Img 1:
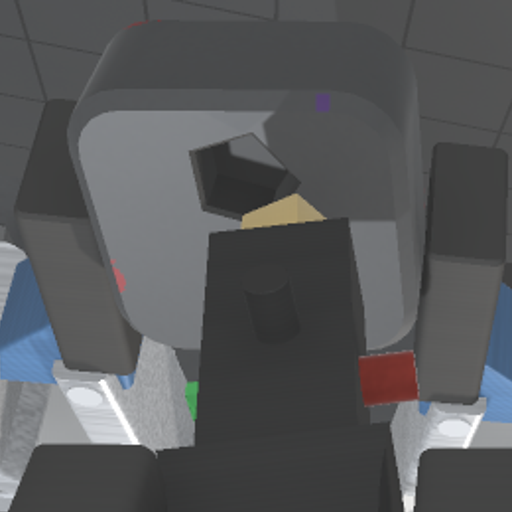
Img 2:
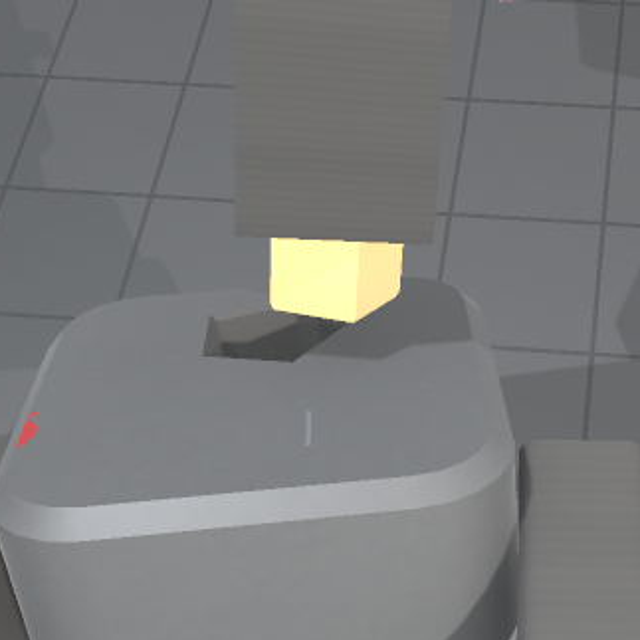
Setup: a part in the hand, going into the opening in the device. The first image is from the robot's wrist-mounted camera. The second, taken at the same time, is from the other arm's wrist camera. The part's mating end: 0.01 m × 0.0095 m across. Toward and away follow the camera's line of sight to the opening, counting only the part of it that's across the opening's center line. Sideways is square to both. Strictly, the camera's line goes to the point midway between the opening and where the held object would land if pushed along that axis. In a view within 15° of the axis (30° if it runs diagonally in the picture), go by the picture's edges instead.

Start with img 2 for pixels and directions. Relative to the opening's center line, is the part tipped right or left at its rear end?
Right
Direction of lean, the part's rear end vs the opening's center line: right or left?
Right
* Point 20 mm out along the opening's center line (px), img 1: (204, 303)
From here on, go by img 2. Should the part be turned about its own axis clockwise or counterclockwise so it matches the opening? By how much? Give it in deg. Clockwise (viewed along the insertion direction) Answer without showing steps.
Clockwise, 3 degrees
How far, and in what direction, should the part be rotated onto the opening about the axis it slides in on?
3 degrees clockwise
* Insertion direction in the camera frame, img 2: [0.02, 0.84, 0.54]
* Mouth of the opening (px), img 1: (242, 181)
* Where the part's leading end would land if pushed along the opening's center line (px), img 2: (334, 344)
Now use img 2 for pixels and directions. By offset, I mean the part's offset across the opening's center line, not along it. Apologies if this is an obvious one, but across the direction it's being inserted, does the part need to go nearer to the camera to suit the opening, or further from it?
further
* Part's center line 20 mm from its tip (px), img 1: (289, 360)
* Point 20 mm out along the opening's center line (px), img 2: (230, 71)
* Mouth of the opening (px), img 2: (270, 329)
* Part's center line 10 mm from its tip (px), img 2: (333, 163)
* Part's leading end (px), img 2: (328, 294)
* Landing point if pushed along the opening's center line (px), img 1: (295, 210)
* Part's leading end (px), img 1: (289, 234)
